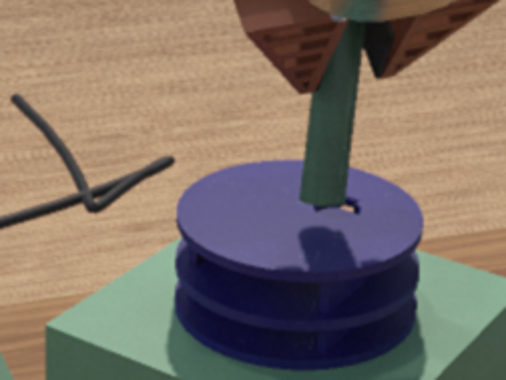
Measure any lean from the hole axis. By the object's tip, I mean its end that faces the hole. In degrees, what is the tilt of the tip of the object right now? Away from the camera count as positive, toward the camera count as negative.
-15°

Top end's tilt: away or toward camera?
away

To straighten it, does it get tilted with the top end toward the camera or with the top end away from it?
Top toward

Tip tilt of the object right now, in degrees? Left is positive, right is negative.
+3°

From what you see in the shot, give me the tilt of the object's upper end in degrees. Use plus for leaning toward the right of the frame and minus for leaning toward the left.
3°

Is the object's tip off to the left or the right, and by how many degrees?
The left, 3°

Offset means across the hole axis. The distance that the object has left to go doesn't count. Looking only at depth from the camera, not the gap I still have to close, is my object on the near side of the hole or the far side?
It's on the near side.

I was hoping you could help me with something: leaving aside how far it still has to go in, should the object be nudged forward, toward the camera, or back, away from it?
back

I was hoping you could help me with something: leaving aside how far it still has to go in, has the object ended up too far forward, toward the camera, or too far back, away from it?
forward

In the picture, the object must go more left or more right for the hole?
More right

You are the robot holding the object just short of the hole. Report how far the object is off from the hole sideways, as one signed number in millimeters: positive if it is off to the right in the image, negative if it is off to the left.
-6.1 mm
